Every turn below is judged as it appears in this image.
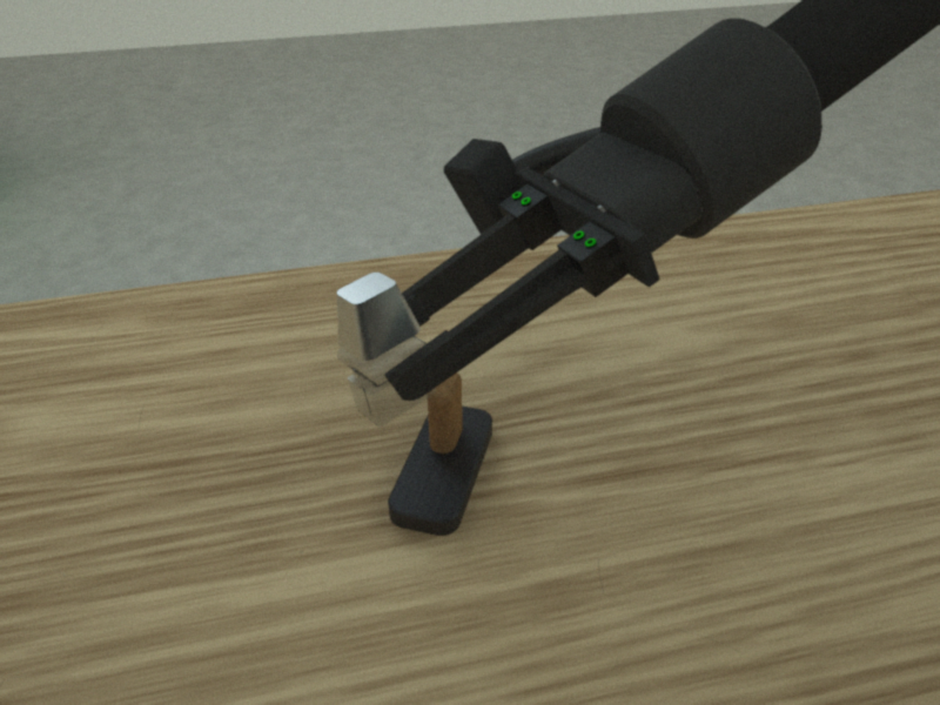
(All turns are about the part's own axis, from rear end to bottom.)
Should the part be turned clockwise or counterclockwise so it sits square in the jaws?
Clockwise
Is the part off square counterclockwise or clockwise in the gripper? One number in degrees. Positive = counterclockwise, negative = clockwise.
13.9
